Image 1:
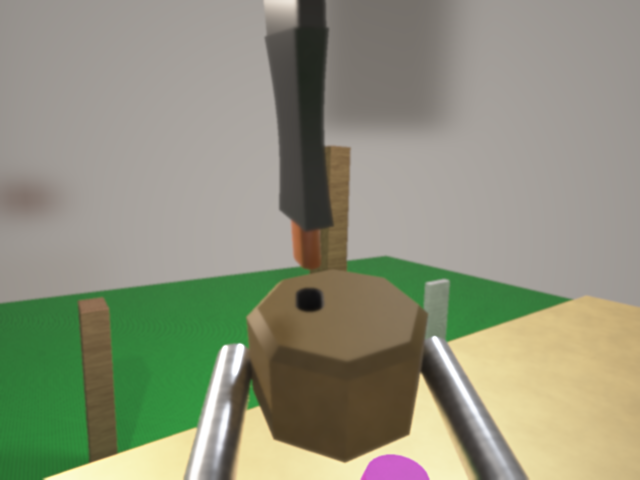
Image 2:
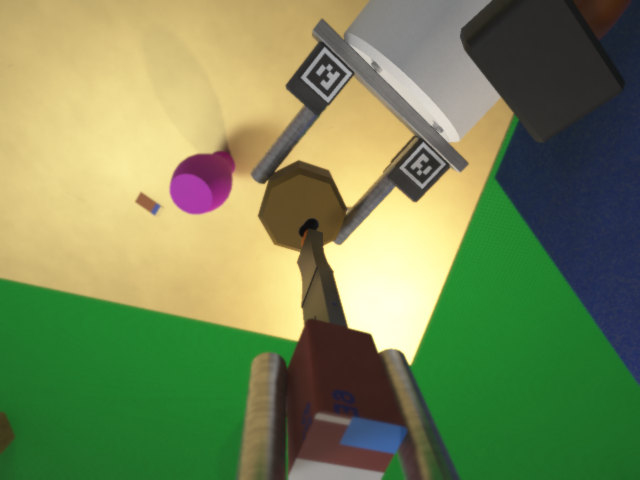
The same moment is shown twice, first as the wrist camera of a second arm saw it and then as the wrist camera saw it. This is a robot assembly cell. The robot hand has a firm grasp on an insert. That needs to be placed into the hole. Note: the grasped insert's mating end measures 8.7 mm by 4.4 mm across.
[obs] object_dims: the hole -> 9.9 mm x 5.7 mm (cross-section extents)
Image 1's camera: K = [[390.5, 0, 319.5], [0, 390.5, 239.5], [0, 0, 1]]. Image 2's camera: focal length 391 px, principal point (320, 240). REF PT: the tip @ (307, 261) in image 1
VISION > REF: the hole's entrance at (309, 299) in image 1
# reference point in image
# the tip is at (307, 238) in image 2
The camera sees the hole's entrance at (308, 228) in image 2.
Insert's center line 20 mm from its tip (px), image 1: (302, 172)
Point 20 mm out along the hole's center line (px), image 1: (309, 215)
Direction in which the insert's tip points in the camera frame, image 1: [0.04, 0.92, 0.39]
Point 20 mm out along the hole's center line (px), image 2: (310, 244)
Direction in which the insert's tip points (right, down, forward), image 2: [-0.10, -0.38, 0.92]
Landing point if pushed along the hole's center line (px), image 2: (307, 231)
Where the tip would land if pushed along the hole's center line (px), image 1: (307, 295)

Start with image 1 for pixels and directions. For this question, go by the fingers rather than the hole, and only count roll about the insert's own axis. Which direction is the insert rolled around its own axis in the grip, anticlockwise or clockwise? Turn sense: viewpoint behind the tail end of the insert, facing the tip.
Clockwise

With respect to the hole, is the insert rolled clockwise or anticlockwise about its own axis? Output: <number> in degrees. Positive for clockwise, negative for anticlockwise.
-22

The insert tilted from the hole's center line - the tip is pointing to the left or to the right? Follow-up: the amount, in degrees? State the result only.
2 degrees right

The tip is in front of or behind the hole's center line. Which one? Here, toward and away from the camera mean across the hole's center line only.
Behind

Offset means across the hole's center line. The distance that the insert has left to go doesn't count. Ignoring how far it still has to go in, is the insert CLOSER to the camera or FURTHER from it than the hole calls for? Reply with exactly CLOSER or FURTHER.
FURTHER

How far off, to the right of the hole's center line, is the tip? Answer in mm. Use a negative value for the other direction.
-0.5

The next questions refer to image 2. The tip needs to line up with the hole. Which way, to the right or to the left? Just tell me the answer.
Right
